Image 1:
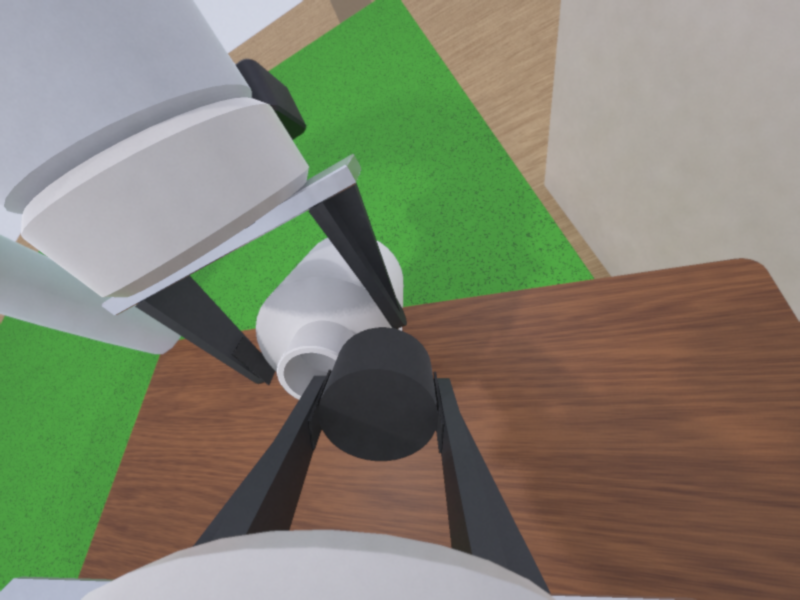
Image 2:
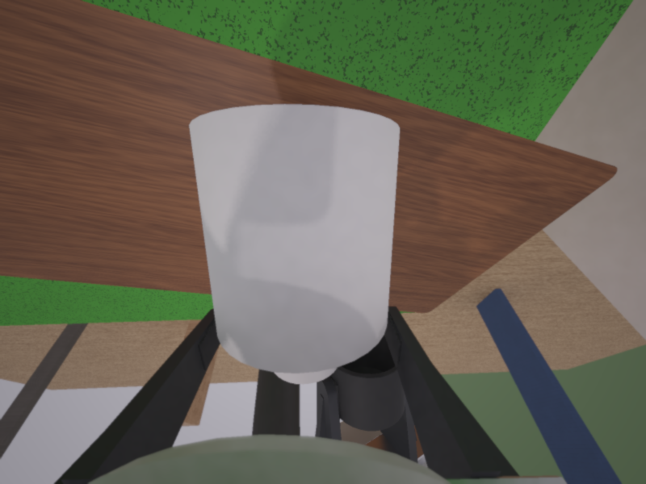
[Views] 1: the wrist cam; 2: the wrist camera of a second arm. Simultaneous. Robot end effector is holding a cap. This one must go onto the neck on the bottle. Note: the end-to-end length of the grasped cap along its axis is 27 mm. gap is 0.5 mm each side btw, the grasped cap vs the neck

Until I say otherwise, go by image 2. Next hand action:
Tilt the cap's tail end 3 deg left and 5 deg away from the camera, pivoting on its leading end. Move the cap 0.029 m left and 0.008 m towards the camera. Then slide it straight on.

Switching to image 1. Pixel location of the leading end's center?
[383, 368]

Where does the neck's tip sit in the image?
[315, 378]

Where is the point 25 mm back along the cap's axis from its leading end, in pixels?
[378, 415]

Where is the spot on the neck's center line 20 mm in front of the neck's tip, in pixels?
[300, 417]

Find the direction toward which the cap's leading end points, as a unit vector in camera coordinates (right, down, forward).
[0.02, -0.38, 0.92]

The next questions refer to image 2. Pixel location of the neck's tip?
[305, 356]

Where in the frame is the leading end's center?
[364, 349]

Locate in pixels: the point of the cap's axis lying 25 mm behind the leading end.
[366, 393]

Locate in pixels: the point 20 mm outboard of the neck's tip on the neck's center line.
[306, 390]

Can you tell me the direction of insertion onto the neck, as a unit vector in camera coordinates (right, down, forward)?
[-0.01, -0.97, -0.24]

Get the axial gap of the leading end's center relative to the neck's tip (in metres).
0.002 m

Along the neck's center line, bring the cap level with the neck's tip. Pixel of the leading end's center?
[365, 346]

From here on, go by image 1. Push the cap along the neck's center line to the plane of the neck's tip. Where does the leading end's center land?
[384, 365]

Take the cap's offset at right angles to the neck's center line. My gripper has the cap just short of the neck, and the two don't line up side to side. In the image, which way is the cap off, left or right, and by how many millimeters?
Right, 26 mm

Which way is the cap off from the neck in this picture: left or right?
right
